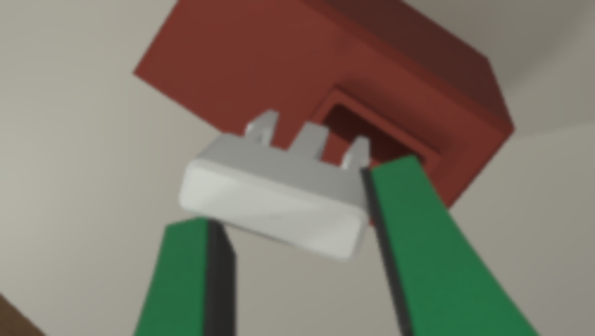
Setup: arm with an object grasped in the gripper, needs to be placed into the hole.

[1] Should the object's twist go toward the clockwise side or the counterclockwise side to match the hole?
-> clockwise
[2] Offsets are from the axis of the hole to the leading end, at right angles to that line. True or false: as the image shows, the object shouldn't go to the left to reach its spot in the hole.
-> True
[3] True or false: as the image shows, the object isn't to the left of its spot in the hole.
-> False
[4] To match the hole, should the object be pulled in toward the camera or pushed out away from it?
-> Pushed out
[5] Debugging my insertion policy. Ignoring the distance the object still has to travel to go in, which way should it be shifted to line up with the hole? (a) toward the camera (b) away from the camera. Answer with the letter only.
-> b
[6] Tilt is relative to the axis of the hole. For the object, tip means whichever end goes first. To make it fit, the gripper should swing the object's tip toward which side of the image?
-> Left
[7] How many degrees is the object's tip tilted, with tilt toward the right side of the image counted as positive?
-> 4°
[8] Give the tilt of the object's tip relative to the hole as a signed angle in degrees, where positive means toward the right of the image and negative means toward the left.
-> +4°
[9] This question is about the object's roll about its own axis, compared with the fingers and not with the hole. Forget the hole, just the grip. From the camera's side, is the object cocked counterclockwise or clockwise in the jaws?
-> clockwise
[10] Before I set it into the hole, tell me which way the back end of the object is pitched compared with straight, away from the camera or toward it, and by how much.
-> Toward the camera by 10°
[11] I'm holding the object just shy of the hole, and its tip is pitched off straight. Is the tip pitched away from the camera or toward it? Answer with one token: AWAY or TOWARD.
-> AWAY
